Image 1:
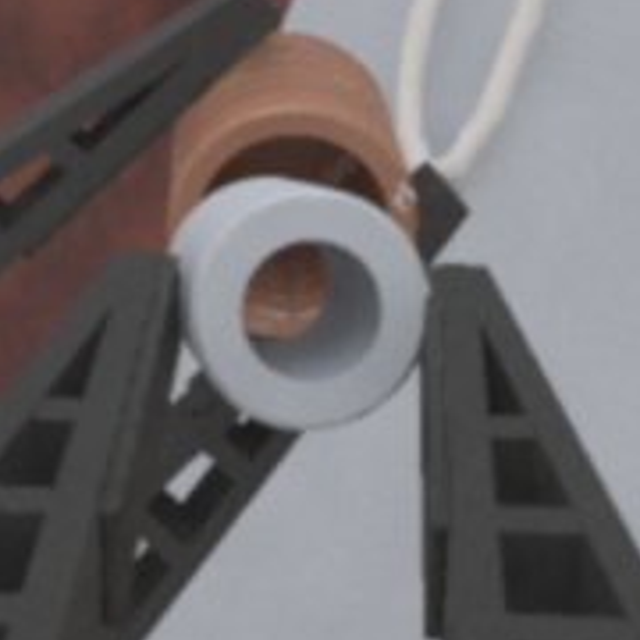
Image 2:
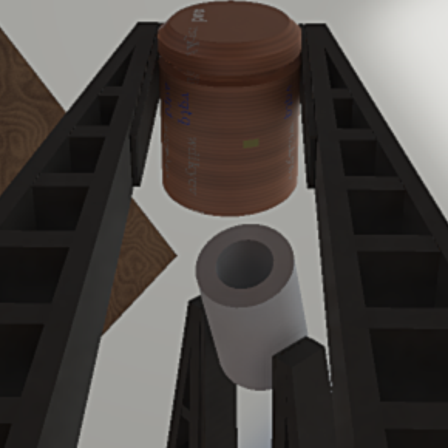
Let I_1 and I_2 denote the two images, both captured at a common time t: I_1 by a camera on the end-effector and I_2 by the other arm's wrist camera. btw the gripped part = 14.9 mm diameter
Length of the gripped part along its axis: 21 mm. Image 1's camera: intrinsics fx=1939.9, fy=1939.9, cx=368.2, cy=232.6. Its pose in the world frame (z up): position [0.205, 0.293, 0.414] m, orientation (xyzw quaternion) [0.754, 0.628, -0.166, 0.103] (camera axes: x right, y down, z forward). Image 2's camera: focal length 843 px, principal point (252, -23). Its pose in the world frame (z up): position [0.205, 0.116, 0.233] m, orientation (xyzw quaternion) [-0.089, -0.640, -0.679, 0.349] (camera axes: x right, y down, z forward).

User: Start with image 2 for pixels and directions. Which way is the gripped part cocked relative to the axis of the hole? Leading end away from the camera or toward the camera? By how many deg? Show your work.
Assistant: Leading end at (244, 263)
20 mm back along its center line: (262, 343)
If it were straight, that would be at (244, 372)
The difference has a component of 24.6 px away from the camera
At about 4.62 px/mm, that's 24.6 / 4.62 = 5.3 mm
Its rear end leans asin(5.3 / 20) = 15° that way, so its leading end points toward the camera
Final answer: Toward, 15 degrees

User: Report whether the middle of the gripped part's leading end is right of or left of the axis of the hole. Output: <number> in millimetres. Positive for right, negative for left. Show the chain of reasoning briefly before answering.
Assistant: Leading end at (244, 263), hole at (230, 179)
Gap along the axis ≈ 13.4 mm
Pushed straight in, it lands at (244, 184)
Its miss has a component of 14.9 px right
Scale that way ≈ 6.92 px/mm
Offset = 14.9 / 6.92 = 2.2 mm
Final answer: 2.2

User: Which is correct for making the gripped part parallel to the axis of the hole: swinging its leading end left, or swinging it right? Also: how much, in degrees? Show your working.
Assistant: Leading end at (244, 263)
20 mm back along its center line: (262, 343)
If it were straight, that would be at (244, 372)
The difference has a component of 19.4 px right
At about 6.3 px/mm, that's 19.4 / 6.3 = 3.1 mm
Its rear end leans asin(3.1 / 20) = 9° that way, so its leading end points left
Final answer: Right, 9 degrees

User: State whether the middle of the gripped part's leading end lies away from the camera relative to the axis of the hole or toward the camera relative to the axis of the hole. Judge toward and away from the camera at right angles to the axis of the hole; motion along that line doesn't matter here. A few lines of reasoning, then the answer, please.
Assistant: Image 2: leading end at (244, 263), hole at (230, 179)
Image 1: leading end at (268, 281), hole at (293, 226)
Let g be the gap along the axis, d the offset away from image 2's camera, and s the offset to the right in image 2
s ≈ 2.1 mm
In image 2 it looks 12.1 mm out along the axis: 0.86 g - 0.52 d + 0.01 s = 12.1
In image 1 it looks -2.3 mm across the axis (right is positive): 0.82 d - 0.57 s = -2.3
Solving: g = 13.2 mm, d = -1.3 mm
Final answer: Toward
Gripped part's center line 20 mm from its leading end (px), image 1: (308, 308)
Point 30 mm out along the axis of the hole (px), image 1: (313, 388)
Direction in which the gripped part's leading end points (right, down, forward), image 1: [-0.18, -0.06, 0.98]
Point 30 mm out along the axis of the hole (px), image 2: (230, 349)
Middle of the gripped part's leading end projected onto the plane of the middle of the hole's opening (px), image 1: (263, 218)
